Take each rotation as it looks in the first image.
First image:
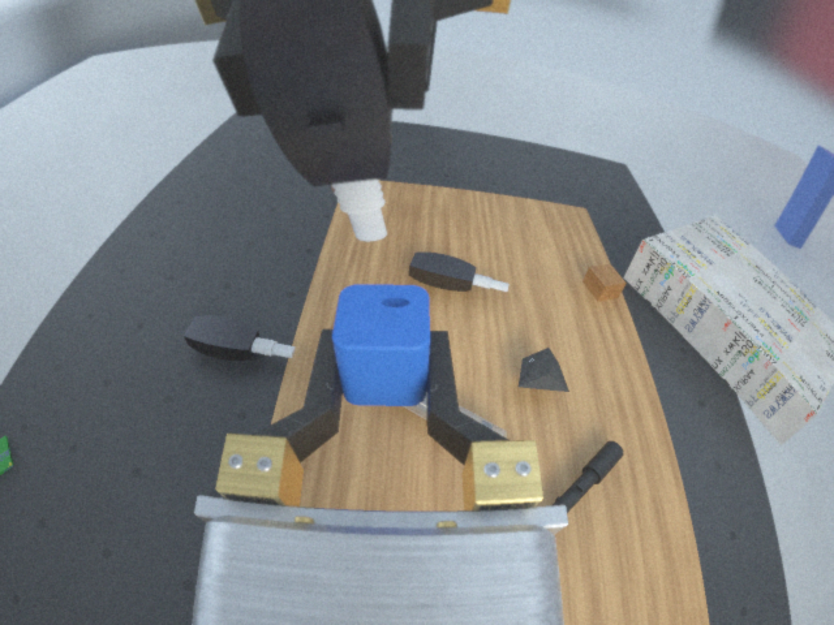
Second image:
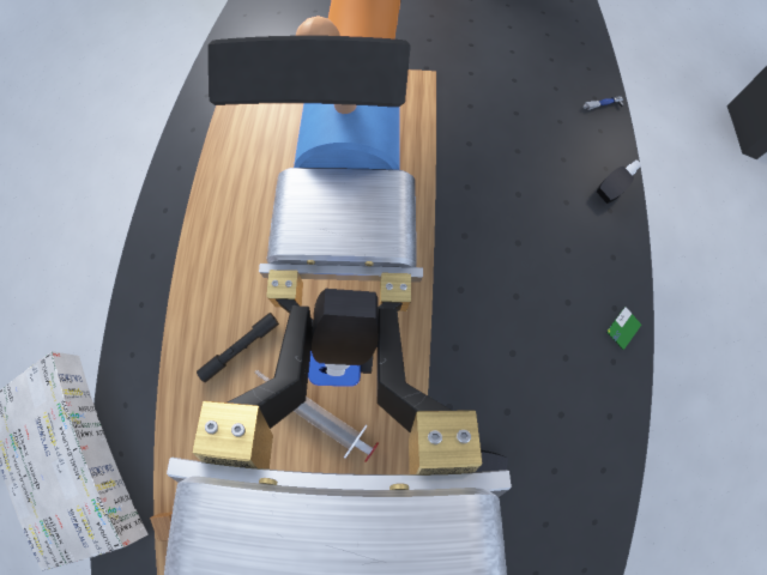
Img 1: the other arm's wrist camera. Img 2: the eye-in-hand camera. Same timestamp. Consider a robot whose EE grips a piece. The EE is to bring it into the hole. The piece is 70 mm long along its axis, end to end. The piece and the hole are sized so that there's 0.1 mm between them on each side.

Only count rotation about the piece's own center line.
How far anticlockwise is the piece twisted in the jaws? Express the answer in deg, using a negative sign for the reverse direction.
+1.0
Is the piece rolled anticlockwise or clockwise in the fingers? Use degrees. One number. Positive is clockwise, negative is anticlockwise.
-1.0
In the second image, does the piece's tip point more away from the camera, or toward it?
Away
